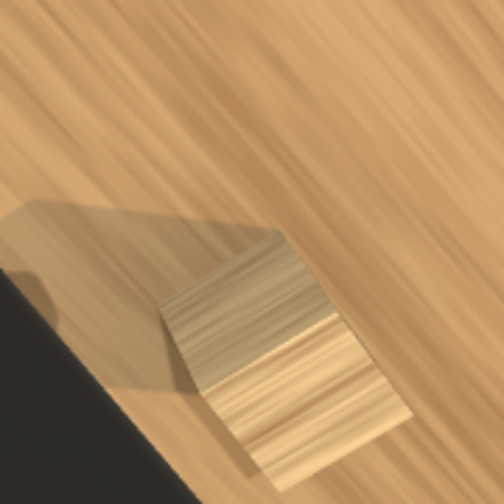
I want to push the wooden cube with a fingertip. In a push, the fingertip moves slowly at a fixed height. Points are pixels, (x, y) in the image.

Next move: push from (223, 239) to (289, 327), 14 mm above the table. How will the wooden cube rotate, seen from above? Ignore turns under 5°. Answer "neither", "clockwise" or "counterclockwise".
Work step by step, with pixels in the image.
In the image, it goes mostly down.
The center of mass is at (279, 358). Projected to the push's height, it's at (273, 347).
The push's line passes right of the center of mass.
Pushing down, right of the center of mass, turns it clockwise.
Answer: clockwise
